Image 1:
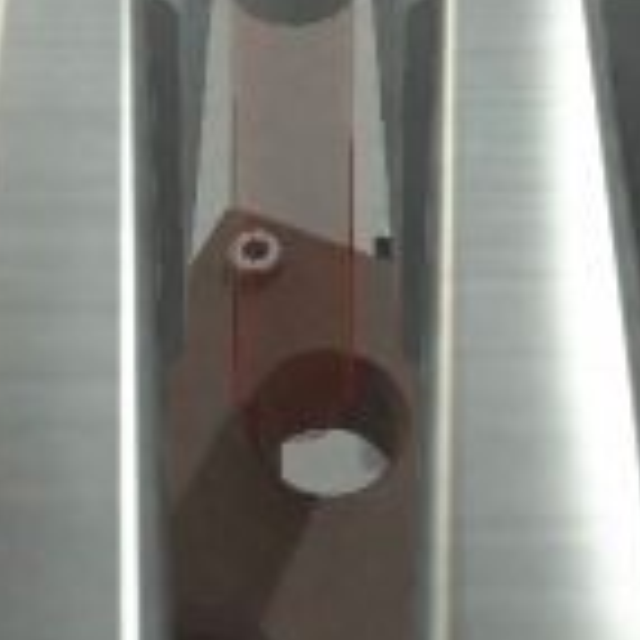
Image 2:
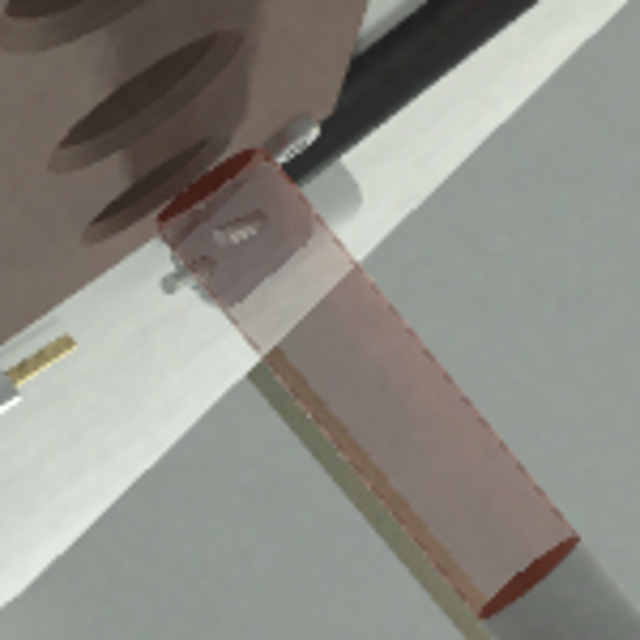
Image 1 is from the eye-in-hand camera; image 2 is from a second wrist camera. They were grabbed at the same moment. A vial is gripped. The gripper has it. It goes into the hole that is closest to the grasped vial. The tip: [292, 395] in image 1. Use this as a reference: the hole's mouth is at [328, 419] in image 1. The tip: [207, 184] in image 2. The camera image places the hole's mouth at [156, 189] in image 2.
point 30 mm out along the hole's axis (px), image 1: [329, 99]
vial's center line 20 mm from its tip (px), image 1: [292, 184]
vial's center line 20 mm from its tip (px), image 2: [380, 396]
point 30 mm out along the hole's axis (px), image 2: [416, 503]
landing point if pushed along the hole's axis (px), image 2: [189, 163]
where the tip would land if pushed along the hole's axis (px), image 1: [292, 414]
